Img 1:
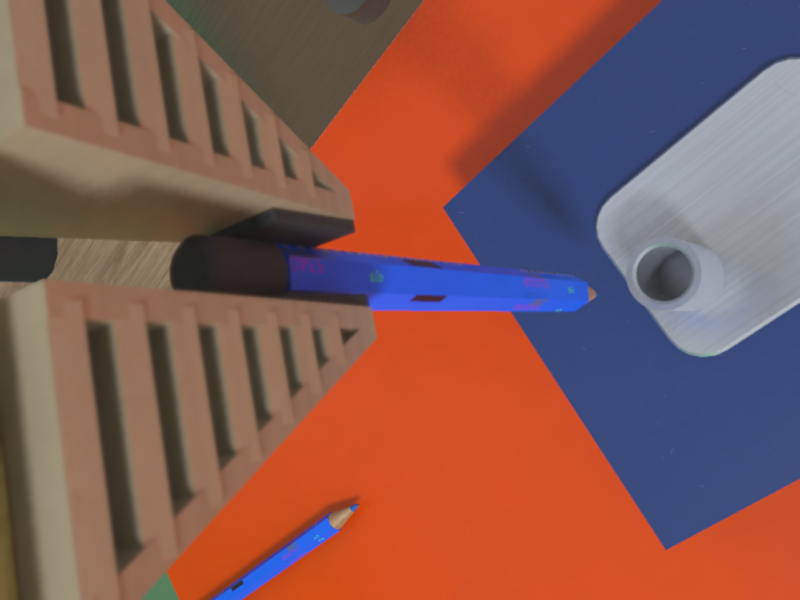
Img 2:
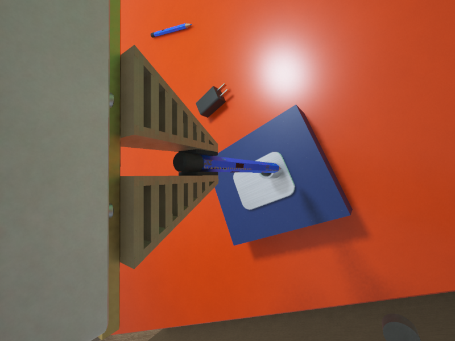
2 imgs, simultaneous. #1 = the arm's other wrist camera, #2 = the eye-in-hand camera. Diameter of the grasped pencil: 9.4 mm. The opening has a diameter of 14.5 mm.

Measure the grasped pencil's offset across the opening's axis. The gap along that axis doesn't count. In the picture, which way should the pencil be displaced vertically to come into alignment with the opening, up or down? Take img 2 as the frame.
Down
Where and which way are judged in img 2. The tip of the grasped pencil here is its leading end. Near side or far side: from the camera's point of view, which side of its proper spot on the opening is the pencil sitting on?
Near side
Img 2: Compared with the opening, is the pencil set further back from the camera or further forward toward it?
Further forward
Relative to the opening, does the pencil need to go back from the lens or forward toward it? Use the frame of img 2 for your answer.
Back from the lens, 17.9 mm.
